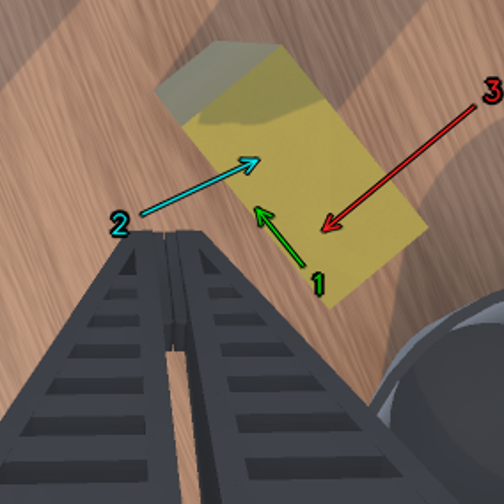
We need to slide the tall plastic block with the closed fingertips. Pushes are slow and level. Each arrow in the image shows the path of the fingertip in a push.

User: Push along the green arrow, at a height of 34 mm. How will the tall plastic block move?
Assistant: It slides, and turns clockwise by about 10° (seen from above).
